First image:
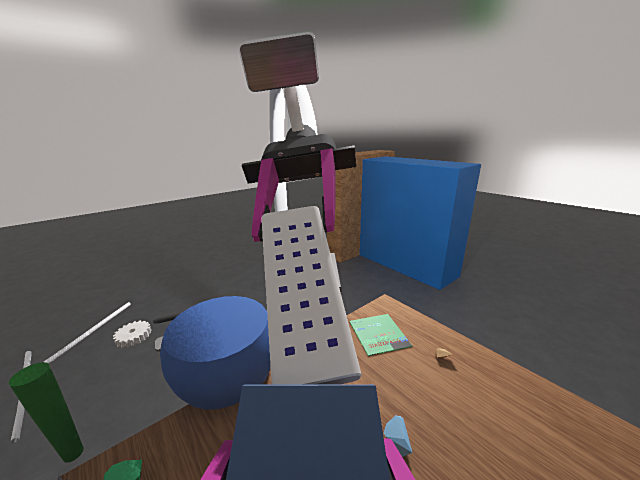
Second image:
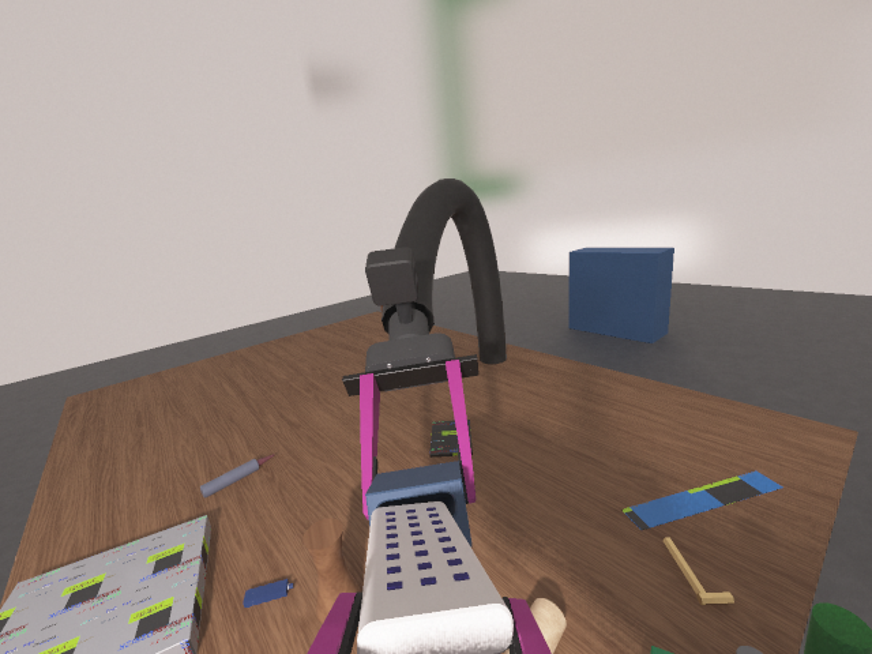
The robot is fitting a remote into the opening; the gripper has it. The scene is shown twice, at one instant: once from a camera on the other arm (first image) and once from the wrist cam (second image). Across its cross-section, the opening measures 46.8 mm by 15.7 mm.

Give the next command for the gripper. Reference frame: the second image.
Swing the remote's back end 7° left and 8° farther from the camera, pivoting on its leading end. Twist it 6° counterclockwise, as seen from its back end. Shift the remote 3.3 mm right and 1.8 mm closer to the camera. Then push it straight in.
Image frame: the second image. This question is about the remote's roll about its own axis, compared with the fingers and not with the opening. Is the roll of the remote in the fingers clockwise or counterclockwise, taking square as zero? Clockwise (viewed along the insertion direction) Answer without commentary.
counterclockwise
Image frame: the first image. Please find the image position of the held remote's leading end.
(317, 386)
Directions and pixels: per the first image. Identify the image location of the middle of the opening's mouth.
(310, 394)
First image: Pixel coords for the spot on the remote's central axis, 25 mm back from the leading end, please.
(309, 336)
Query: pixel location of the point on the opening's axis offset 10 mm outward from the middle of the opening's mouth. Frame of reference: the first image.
(310, 372)
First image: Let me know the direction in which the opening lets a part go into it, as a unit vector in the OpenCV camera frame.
[0.01, 0.69, -0.72]
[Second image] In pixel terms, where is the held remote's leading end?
(409, 515)
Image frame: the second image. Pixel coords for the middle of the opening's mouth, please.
(416, 511)
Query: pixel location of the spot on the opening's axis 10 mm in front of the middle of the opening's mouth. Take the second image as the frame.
(414, 518)
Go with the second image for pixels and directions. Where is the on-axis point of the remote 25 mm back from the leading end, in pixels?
(412, 529)
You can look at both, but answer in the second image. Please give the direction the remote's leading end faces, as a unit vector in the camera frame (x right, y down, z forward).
[-0.13, 0.20, 0.97]
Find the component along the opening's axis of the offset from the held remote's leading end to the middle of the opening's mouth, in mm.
3.7
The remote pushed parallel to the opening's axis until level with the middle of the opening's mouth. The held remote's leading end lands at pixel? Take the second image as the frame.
(410, 513)
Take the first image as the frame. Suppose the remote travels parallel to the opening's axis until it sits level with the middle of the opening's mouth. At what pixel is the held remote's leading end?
(318, 394)
